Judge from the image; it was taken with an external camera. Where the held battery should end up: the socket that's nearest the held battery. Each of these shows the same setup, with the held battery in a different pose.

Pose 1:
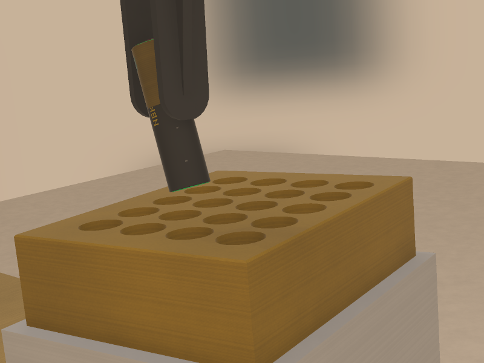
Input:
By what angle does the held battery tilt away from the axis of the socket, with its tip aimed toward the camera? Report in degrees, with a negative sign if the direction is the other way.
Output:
+11

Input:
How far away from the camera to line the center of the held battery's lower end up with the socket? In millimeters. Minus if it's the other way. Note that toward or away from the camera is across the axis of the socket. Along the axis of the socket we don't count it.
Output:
+3

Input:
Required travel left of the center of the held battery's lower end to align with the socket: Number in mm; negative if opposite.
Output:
+2

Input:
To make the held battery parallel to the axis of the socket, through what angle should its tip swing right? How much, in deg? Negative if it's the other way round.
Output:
-9

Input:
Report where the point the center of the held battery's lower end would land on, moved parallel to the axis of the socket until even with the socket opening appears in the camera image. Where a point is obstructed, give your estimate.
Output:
(195, 234)

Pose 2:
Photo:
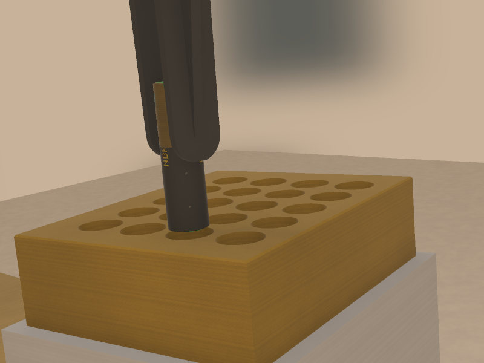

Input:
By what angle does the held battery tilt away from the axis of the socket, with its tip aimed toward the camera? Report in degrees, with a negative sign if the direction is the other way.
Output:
0

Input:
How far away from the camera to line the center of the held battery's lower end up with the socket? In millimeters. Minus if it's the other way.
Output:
0

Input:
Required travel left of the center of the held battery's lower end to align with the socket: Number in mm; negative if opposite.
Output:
0

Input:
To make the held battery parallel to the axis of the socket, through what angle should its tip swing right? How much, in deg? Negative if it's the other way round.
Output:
0

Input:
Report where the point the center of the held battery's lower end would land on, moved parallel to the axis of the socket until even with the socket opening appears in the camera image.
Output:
(189, 233)
